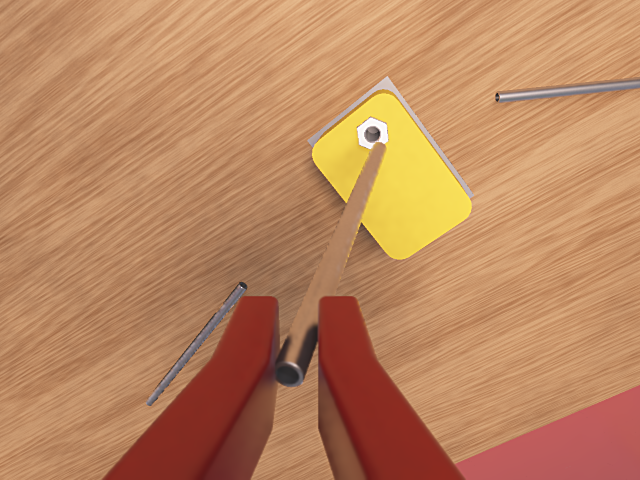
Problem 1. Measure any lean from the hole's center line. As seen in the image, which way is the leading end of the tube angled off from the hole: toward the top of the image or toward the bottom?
top
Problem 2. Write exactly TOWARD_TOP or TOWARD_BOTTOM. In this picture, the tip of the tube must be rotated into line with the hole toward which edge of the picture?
TOWARD_BOTTOM
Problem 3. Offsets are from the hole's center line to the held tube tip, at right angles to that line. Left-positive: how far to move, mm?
3.1 mm
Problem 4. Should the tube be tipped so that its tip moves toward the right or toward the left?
Its tip should move toward the left.
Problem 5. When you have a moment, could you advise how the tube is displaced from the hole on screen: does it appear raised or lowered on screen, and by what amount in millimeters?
Lowered, 1.1 mm
